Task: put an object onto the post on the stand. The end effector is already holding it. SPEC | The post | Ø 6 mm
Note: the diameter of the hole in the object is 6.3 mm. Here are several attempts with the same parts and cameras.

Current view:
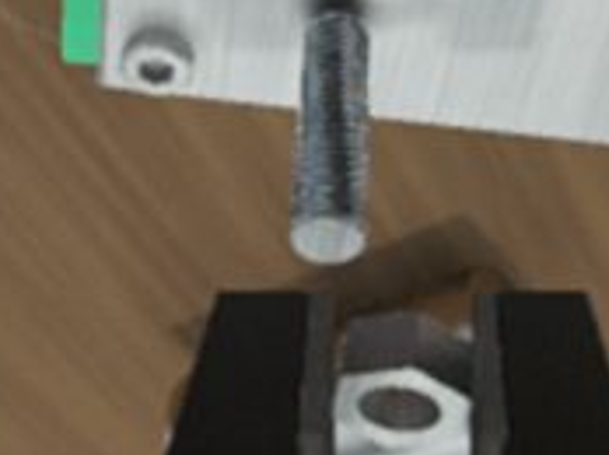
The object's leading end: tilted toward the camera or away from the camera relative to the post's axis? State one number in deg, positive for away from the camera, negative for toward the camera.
0
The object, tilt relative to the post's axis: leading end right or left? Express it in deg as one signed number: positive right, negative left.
+6
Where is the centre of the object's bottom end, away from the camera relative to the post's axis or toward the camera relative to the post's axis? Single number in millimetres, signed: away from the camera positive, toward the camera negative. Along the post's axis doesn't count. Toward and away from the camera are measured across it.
+3.6
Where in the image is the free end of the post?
[327, 241]
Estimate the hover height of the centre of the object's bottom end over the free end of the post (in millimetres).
7.2 mm

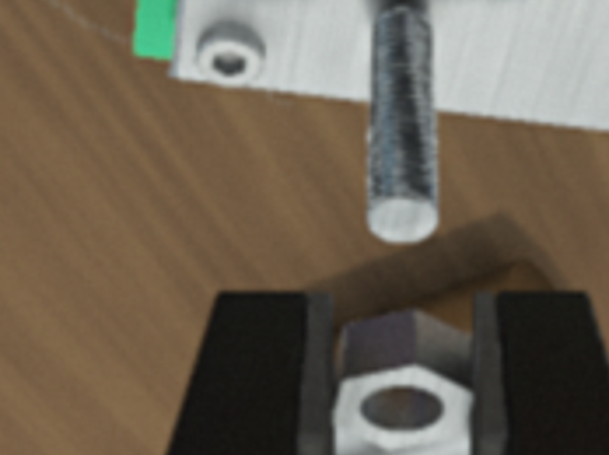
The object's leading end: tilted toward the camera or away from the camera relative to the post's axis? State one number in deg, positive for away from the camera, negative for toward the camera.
0
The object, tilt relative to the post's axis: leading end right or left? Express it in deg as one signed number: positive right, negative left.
0
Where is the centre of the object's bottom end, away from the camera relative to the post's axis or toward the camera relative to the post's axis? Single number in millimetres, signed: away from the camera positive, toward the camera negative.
0.0
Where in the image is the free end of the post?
[402, 220]
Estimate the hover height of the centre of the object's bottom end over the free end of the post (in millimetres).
12.3 mm

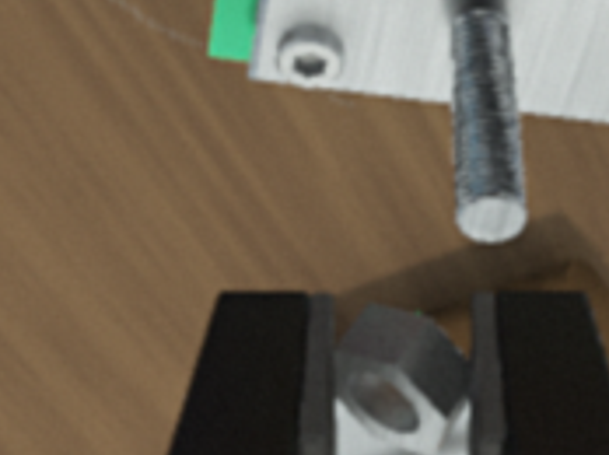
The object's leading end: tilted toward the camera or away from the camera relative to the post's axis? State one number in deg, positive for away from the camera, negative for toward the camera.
+2
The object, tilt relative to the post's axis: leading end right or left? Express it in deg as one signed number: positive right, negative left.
+31
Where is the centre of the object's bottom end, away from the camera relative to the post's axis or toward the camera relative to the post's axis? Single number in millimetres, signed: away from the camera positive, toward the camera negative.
-1.7
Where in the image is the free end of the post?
[491, 220]
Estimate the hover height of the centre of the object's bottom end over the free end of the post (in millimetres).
13.9 mm

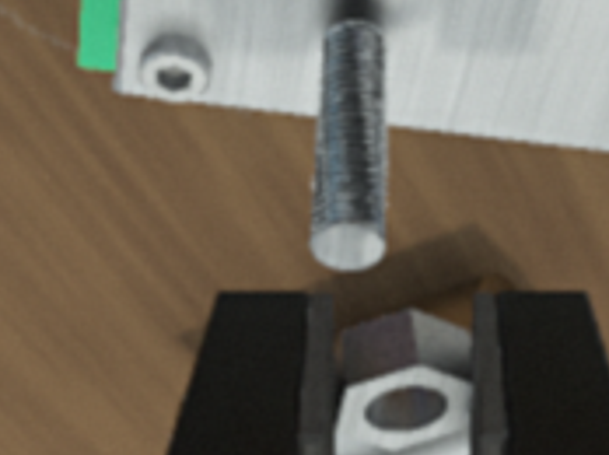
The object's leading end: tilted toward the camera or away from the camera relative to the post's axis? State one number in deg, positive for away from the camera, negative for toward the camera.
0
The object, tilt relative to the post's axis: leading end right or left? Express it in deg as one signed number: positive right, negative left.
-7
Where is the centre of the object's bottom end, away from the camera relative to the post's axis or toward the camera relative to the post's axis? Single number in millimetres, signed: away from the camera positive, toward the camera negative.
+3.0
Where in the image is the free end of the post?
[347, 248]
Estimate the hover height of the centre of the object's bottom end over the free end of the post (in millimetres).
7.1 mm

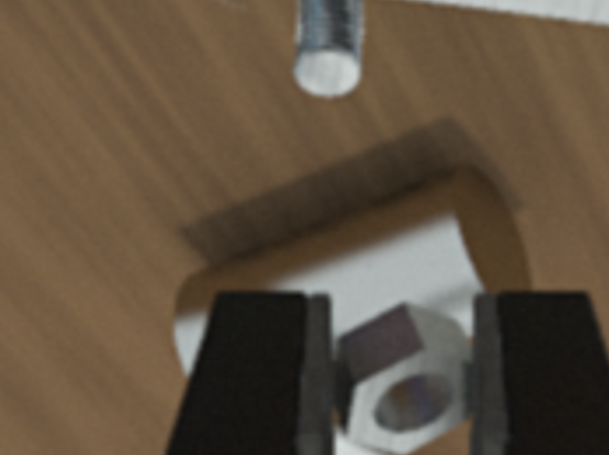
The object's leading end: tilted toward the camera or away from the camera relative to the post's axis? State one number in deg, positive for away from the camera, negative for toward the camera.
+8
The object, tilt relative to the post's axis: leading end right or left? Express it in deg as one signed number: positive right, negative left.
-18
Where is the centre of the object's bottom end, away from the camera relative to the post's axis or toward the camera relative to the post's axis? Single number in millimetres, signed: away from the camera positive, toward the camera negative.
+1.9
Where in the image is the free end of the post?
[327, 74]
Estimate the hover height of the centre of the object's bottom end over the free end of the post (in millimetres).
27.3 mm

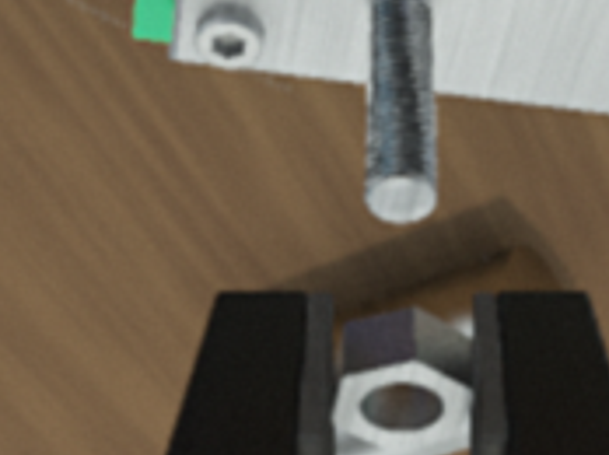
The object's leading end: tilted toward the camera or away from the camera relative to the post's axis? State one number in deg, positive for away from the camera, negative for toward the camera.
+3
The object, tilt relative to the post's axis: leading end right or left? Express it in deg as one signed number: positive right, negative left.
0
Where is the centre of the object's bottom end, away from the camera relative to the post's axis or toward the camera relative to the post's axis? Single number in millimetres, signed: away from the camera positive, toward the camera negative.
+1.2
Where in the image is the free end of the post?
[401, 200]
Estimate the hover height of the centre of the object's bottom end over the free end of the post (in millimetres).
13.5 mm

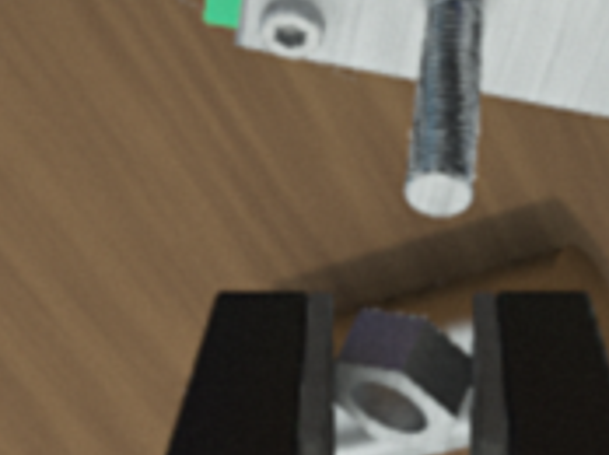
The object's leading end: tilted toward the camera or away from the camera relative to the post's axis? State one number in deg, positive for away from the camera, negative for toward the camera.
-3
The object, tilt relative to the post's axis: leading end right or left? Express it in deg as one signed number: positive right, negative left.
+17
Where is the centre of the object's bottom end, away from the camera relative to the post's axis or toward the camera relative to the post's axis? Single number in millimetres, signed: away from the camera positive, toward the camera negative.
-3.8
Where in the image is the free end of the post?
[438, 195]
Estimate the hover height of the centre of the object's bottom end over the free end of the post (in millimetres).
18.2 mm

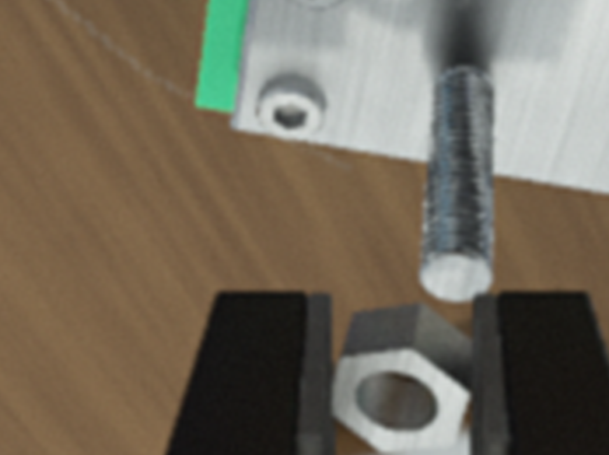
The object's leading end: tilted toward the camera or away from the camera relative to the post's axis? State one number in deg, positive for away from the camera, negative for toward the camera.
+7
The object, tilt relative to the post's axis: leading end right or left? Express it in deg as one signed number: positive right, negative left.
+7
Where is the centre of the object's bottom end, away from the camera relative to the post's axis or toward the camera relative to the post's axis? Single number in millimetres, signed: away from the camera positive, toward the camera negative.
-1.6
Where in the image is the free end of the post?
[456, 278]
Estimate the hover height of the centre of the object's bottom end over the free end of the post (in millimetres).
8.7 mm
